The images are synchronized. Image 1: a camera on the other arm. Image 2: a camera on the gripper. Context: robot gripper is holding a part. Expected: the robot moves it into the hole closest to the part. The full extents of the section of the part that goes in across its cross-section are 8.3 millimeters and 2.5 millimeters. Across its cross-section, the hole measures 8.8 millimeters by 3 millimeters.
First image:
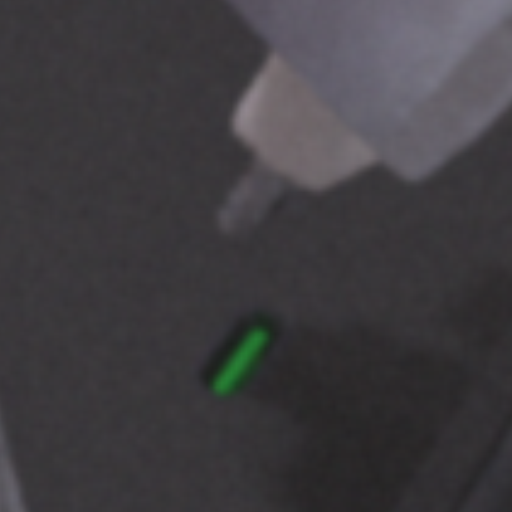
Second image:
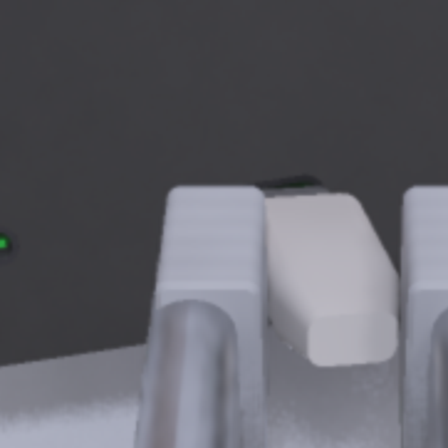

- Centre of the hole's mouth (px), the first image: (241,352)
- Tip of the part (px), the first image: (255,220)
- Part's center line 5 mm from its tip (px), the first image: (291,163)
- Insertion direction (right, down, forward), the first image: [-0.03, 0.80, 0.60]
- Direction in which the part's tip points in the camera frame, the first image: [-0.36, 0.78, 0.51]
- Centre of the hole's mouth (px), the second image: (278,199)
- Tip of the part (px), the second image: (289,198)
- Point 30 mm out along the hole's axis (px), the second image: (244,275)
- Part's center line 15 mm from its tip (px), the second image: (318,263)
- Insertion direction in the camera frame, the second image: [0.07, -0.31, 0.95]
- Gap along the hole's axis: 9.1 mm
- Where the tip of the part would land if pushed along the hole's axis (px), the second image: (297,179)
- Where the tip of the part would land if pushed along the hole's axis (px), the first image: (232,319)
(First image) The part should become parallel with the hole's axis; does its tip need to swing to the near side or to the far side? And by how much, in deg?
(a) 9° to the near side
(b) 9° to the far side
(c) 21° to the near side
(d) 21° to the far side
b
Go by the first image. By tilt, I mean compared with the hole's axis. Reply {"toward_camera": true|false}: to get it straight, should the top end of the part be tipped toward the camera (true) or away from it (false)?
{"toward_camera": true}
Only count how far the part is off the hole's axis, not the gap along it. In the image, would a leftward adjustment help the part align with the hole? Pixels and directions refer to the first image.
No
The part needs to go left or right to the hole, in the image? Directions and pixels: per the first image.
Right
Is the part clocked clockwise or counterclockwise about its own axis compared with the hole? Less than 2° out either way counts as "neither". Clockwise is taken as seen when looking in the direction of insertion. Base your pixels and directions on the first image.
Clockwise
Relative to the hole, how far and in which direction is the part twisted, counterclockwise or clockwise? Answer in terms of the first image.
It's twisted 11° clockwise.
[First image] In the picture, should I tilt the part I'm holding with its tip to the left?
No
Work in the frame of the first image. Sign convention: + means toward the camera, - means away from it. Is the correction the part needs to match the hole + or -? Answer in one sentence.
The correction is +.
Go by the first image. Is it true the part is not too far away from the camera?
No
